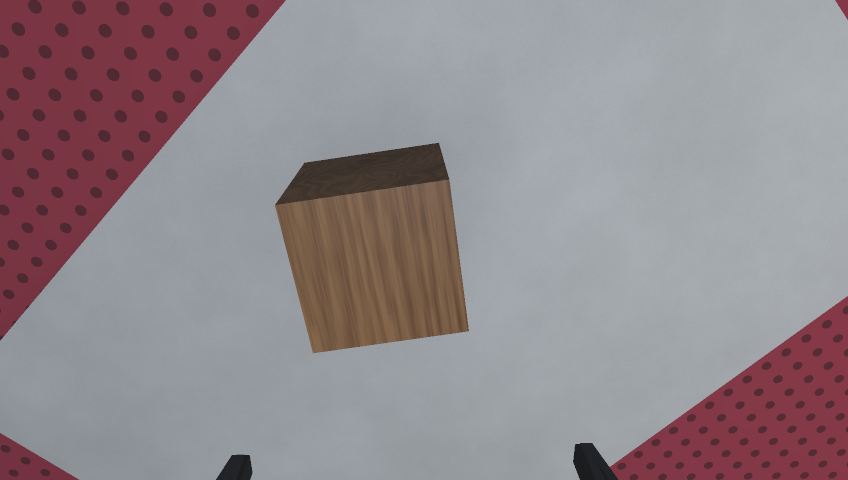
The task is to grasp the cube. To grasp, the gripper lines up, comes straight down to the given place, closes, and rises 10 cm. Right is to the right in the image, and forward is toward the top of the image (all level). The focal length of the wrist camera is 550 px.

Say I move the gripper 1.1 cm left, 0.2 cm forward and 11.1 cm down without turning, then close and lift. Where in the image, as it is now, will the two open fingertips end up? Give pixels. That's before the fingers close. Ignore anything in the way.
(297, 245) and (466, 241)

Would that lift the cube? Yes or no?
Yes

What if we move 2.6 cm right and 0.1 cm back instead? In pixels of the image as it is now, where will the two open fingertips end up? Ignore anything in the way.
(378, 462) and (695, 451)

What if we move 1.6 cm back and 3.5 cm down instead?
(292, 413) and (532, 406)

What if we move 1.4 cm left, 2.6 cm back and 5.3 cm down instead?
(258, 401) and (471, 395)

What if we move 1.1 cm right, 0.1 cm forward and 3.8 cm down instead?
(328, 351) and (572, 344)

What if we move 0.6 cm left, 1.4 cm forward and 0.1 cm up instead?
(209, 410) and (552, 399)

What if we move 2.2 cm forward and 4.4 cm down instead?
(285, 272) and (534, 266)

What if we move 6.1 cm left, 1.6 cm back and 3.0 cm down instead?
(55, 431) and (308, 423)
